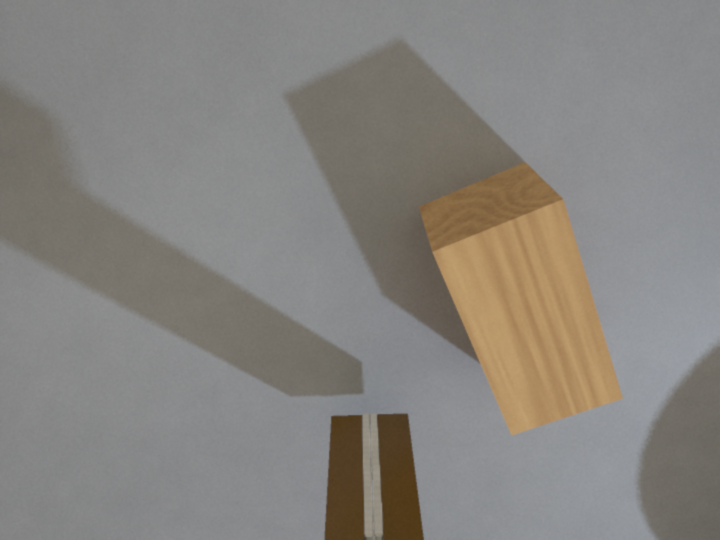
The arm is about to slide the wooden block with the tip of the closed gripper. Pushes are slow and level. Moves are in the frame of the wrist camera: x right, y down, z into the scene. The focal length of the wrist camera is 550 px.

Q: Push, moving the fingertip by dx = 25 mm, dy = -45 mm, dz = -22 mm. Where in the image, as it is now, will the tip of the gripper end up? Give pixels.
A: (470, 274)

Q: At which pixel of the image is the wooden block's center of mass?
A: (518, 300)

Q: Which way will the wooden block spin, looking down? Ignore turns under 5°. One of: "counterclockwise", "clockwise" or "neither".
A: clockwise
